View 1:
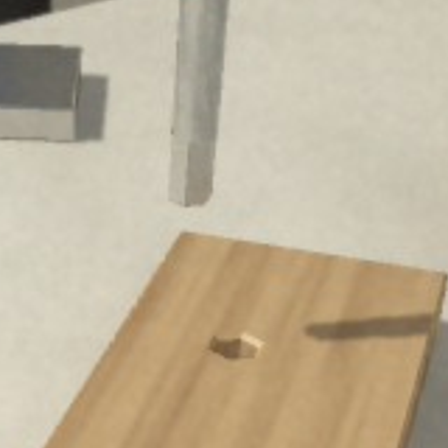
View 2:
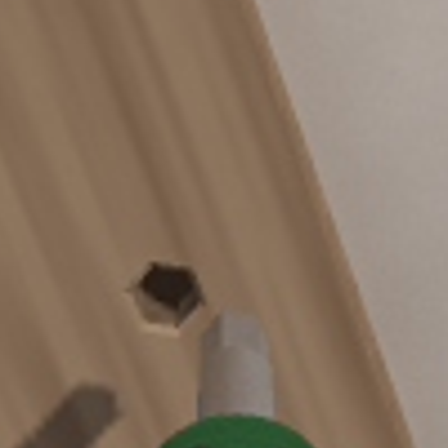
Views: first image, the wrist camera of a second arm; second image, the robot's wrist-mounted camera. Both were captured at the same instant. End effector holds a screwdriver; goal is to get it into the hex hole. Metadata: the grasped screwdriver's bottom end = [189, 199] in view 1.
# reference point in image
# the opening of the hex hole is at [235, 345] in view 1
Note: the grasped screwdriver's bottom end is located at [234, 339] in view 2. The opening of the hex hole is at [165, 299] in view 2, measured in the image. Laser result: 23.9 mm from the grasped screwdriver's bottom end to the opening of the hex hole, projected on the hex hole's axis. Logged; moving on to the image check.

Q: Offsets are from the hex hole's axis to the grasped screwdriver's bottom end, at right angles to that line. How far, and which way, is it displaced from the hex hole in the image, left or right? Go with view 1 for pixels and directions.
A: 8.7 mm left
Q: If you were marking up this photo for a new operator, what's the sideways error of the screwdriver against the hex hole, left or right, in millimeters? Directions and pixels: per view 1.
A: Left, 8.7 mm
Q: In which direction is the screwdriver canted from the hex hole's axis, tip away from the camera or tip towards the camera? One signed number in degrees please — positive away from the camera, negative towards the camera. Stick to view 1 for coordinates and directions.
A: 0
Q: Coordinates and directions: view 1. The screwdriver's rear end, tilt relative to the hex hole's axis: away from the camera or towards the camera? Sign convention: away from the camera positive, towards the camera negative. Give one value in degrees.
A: 0
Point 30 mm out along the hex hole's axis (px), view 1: [253, 162]
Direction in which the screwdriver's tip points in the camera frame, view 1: [-0.01, 0.82, 0.57]
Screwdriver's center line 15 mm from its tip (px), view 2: [235, 401]
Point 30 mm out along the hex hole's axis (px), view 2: [157, 411]
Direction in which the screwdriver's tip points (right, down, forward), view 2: [0.01, -0.44, 0.90]
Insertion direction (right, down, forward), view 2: [0.01, -0.44, 0.90]
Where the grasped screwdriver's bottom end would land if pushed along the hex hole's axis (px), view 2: [233, 256]
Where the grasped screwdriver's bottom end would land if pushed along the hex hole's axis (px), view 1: [179, 342]
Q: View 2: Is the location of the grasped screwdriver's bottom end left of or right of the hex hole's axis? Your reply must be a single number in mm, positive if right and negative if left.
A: 7.0
